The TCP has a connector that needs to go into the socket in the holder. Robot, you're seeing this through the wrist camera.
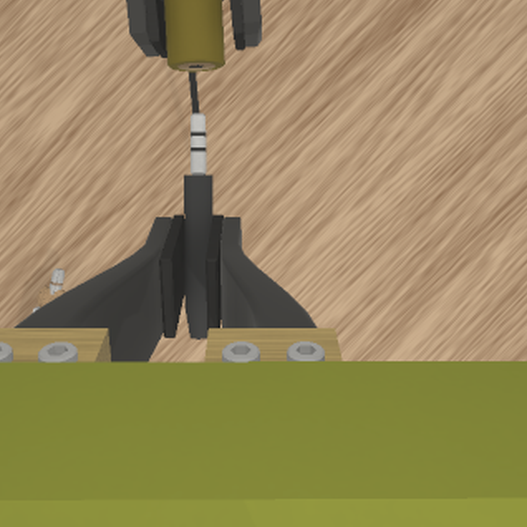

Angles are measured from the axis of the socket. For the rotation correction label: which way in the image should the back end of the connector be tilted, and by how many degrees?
Right, 3°
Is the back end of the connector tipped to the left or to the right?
left
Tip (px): (198, 113)
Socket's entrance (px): (196, 66)
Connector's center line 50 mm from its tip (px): (199, 329)
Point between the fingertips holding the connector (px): (199, 249)
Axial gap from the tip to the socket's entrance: 11 mm
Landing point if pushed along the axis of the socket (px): (195, 64)
